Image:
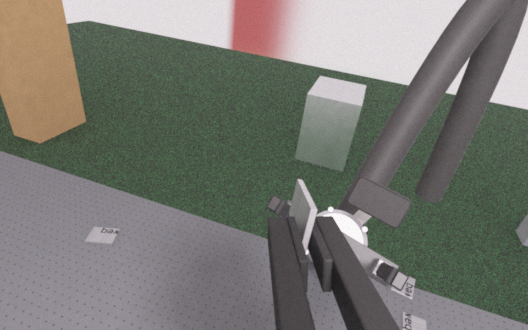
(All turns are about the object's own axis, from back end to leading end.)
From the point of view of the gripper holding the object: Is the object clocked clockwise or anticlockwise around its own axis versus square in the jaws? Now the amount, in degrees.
13° clockwise
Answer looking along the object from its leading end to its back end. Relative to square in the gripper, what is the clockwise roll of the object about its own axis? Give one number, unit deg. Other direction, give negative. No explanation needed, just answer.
-13
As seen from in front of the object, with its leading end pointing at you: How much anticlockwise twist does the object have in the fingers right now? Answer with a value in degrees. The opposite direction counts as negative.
13
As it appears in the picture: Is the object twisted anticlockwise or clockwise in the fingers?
clockwise
